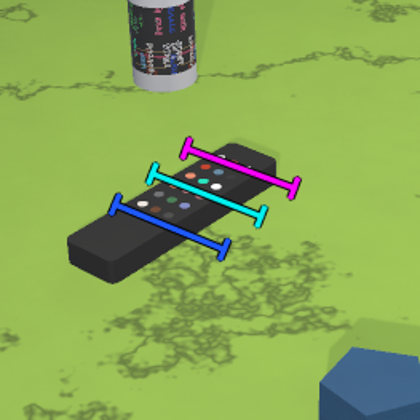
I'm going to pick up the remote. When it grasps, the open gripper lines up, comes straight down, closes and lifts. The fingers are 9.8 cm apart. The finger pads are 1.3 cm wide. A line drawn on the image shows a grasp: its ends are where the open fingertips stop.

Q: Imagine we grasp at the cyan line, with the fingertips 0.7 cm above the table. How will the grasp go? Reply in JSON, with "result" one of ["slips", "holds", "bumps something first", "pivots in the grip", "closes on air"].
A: {"result": "holds"}
